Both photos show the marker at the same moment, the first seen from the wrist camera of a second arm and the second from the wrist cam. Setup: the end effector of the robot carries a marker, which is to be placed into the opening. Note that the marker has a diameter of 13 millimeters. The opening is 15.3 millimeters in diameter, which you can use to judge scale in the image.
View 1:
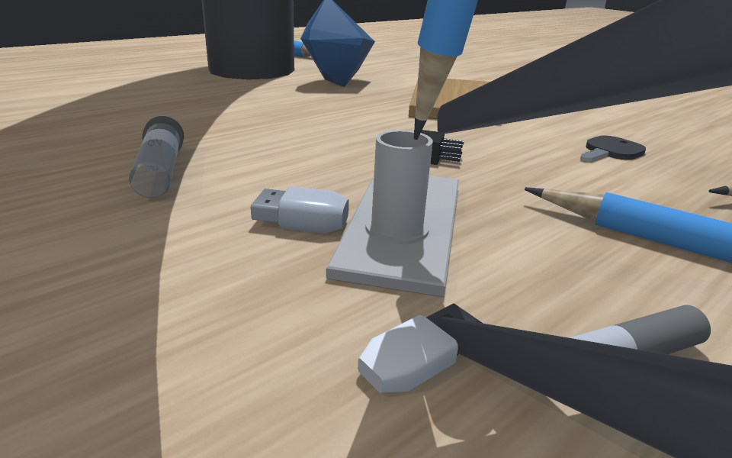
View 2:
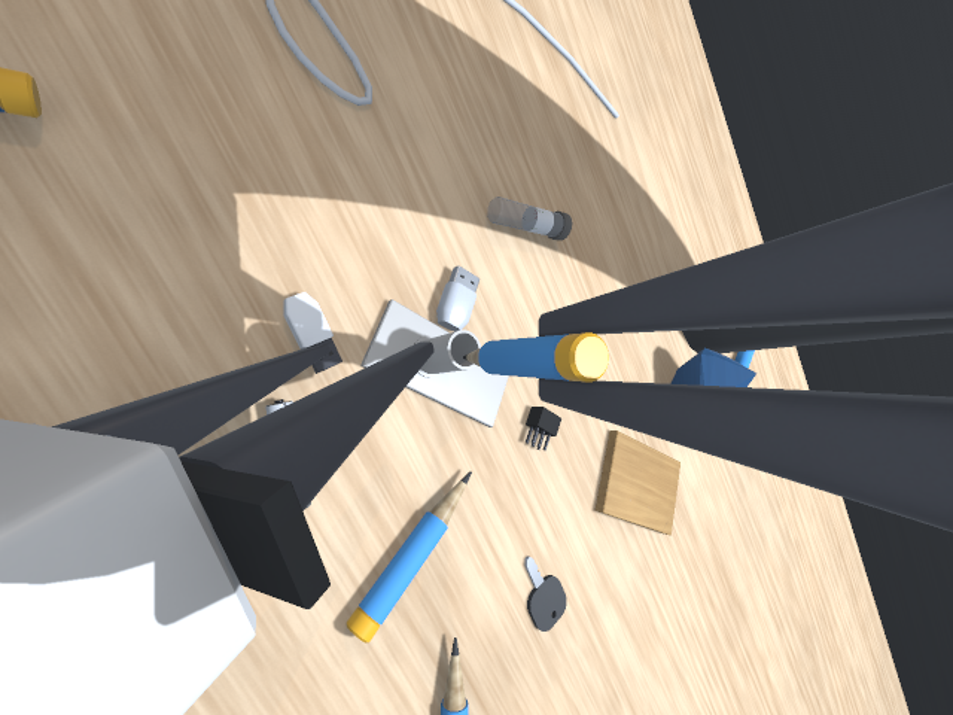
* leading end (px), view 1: (415, 138)
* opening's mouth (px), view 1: (404, 139)
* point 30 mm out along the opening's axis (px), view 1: (412, 40)
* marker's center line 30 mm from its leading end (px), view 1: (440, 45)
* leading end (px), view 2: (464, 357)
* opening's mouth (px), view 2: (465, 349)
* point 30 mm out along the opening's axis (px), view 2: (506, 341)
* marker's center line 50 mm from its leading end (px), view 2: (521, 357)
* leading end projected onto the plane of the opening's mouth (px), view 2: (463, 357)
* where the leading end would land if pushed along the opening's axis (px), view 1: (415, 139)
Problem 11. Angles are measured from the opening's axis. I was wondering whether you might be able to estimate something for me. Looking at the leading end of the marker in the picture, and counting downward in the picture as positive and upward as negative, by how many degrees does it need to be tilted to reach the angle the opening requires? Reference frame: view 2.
+4°
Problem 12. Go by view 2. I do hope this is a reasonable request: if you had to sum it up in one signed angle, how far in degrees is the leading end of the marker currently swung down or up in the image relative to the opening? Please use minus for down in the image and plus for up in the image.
+4°
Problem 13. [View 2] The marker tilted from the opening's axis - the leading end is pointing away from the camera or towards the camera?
away
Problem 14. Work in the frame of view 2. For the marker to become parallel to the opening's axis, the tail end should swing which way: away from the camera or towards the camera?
away
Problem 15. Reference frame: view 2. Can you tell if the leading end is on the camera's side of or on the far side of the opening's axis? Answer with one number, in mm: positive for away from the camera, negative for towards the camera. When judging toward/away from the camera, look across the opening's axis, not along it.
-1.4
